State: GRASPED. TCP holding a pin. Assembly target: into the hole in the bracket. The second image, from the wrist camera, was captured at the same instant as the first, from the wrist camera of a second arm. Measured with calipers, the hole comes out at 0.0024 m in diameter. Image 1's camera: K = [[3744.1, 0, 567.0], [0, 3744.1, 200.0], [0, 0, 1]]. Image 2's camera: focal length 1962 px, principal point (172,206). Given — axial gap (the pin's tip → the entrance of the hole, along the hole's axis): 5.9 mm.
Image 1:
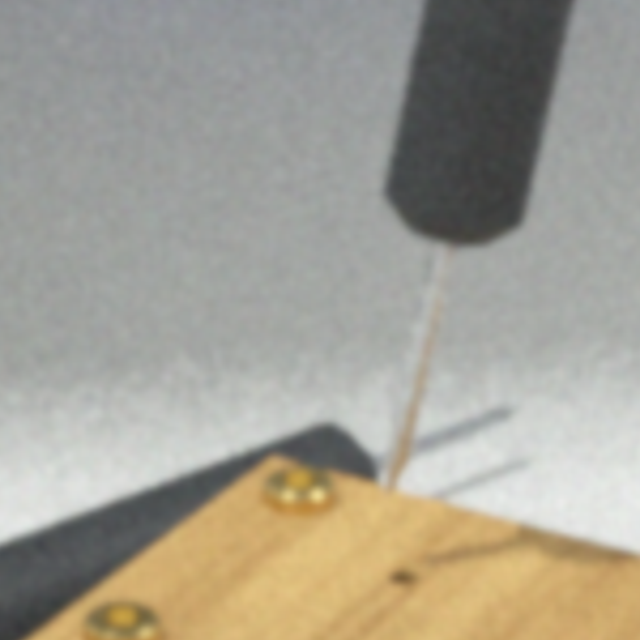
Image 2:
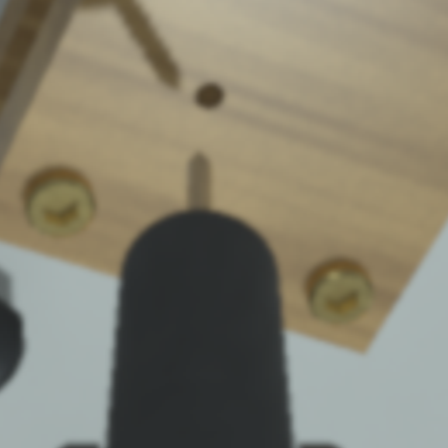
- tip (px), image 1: (388,496)
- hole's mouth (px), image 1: (404,577)
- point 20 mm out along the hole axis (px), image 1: (411,330)
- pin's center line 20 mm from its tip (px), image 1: (445,241)
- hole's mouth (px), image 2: (209,96)
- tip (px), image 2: (199,152)
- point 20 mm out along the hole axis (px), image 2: (246,241)
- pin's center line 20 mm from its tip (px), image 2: (199,264)
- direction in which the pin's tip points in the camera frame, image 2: [0.01, -0.40, 0.92]
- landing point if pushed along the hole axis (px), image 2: (190,112)
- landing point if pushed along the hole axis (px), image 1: (386,567)

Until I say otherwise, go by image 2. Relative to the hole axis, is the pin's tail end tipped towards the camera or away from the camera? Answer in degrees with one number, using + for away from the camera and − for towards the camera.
-11

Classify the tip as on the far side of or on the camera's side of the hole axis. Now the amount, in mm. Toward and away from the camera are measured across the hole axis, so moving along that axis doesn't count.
1.0 mm to the far side

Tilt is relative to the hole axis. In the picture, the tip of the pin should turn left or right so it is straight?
left

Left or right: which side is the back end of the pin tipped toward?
Left

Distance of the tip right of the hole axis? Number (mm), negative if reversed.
-1.8

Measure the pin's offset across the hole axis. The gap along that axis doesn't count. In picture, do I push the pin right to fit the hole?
Yes
